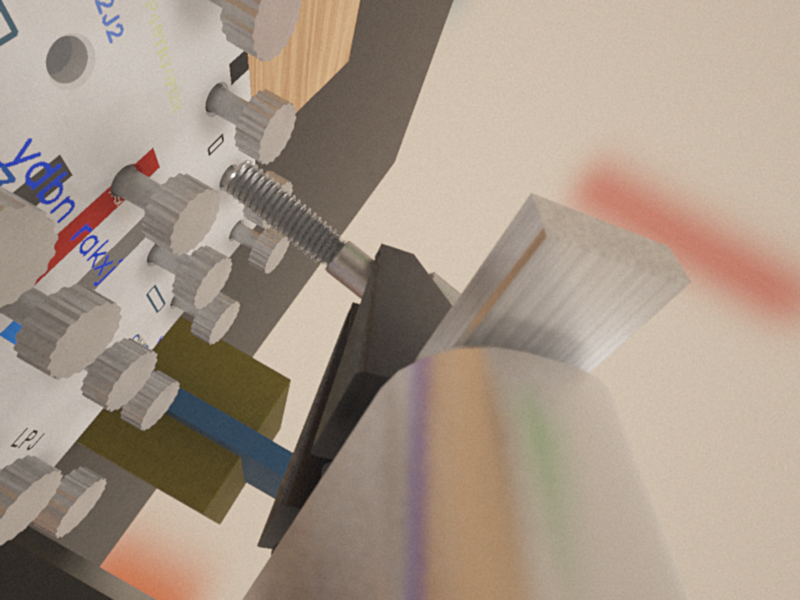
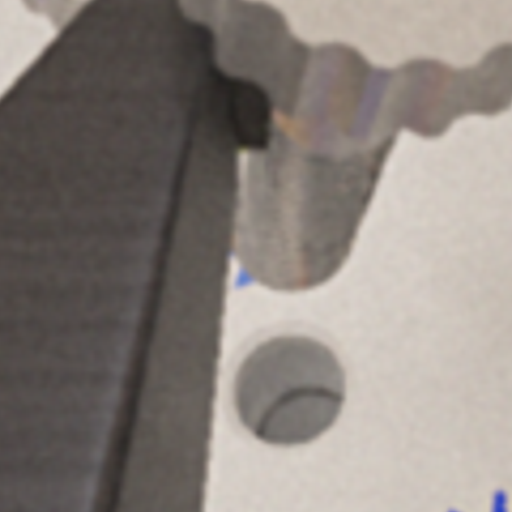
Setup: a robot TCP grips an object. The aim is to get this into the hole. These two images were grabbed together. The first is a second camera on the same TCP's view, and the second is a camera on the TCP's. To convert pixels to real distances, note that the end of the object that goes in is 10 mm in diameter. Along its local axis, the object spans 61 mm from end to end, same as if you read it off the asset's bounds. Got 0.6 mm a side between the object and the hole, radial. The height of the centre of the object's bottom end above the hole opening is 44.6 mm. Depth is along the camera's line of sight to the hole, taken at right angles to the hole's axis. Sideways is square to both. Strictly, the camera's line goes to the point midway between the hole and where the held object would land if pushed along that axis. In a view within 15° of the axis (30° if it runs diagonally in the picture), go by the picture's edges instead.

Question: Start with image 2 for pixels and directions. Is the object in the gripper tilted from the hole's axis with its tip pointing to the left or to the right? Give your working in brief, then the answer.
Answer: Tip at (290, 235)
30 mm back along its center line: (337, 88)
If it were straight, that would be at (243, 85)
The difference has a component of 87.1 px to the right
At about 15.41 px/mm, that's 87.1 / 15.41 = 5.7 mm
Its rear end leans asin(5.7 / 30) = 11° that way, so its tip points to the left
Answer: left
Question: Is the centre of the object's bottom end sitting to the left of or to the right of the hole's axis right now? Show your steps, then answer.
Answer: Tip at (290, 235), hole at (288, 386)
Gap along the axis ≈ 44.6 mm
Pushed straight in, it lands at (337, 382)
Its miss has a component of 47.9 px to the right
Scale that way ≈ 10.34 px/mm
Offset = 47.9 / 10.34 = 4.6 mm
Answer: right
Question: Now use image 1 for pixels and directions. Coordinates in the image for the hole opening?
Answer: (71, 62)
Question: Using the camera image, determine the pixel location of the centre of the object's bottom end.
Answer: (236, 175)
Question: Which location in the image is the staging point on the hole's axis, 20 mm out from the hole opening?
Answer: (146, 105)
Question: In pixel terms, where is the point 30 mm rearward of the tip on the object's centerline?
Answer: (336, 255)
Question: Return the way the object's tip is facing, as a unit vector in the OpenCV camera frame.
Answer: [-0.77, -0.62, -0.13]
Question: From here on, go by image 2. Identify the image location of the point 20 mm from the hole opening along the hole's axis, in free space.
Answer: (264, 329)
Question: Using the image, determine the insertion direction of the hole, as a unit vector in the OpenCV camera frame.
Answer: [0.00, 0.45, 0.89]
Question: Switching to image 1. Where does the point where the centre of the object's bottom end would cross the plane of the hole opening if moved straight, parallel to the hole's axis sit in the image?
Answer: (74, 82)
